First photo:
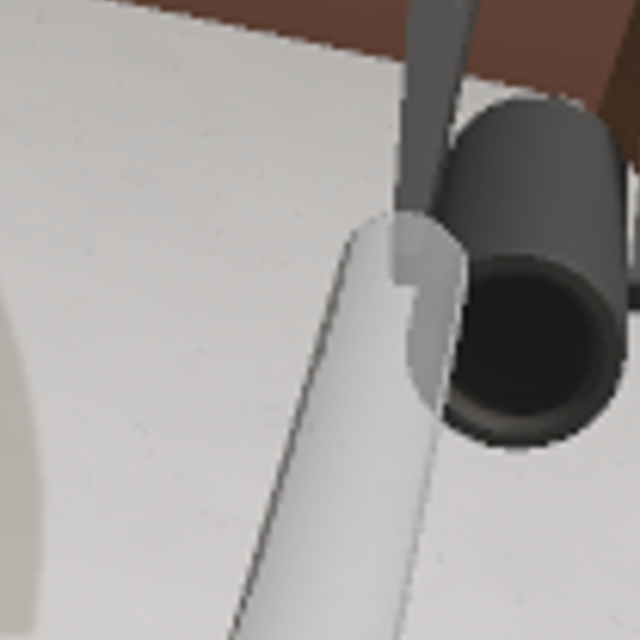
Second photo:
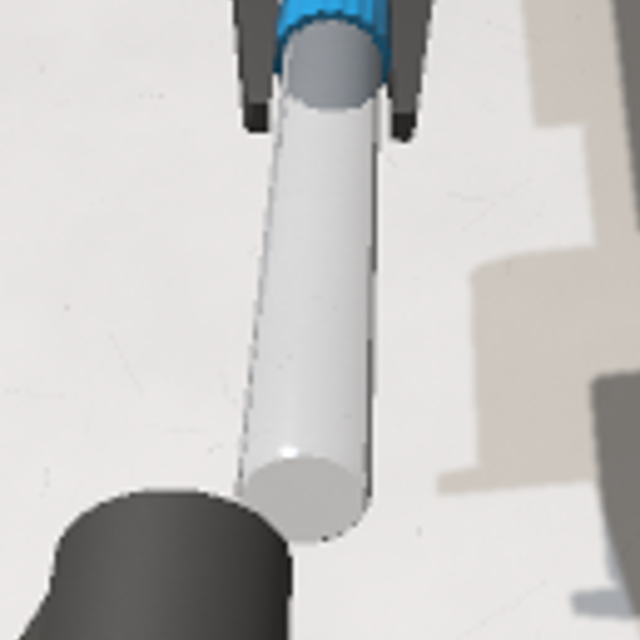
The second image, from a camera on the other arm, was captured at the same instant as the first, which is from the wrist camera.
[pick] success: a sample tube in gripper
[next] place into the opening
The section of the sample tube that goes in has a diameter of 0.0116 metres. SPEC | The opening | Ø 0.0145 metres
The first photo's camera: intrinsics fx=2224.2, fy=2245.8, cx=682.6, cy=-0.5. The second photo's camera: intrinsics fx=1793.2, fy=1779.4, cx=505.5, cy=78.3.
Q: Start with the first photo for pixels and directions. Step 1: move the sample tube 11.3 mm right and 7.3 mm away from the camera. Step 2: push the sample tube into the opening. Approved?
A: No. Tilt the sample tube's back end 6 degrees toward the camera, pivoting on its tip. Then make that move, and guide it straight in.

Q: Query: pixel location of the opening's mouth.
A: (515, 352)

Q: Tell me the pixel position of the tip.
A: (405, 263)

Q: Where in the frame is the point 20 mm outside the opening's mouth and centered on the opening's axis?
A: (503, 461)

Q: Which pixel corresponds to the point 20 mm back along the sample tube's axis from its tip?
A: (376, 386)

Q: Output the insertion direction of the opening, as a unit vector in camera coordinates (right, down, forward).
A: [-0.02, -0.31, 0.95]

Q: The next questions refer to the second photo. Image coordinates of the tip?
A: (303, 500)

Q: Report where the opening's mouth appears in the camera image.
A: (175, 562)

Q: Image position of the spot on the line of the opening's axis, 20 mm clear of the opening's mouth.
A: (194, 393)

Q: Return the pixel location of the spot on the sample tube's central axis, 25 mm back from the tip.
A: (315, 316)

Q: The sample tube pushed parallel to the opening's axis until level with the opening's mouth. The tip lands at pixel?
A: (303, 506)

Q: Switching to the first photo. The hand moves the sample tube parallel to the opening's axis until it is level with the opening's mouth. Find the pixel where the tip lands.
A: (406, 260)

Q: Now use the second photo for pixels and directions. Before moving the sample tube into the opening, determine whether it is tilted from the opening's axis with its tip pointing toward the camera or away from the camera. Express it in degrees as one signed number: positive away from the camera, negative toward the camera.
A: -6

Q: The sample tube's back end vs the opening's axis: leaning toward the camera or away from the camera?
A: Away

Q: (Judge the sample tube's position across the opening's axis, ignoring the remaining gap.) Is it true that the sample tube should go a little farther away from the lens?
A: Yes

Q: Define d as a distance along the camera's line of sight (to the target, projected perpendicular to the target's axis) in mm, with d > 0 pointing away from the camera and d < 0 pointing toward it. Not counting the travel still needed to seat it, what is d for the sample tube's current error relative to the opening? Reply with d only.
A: -8.4
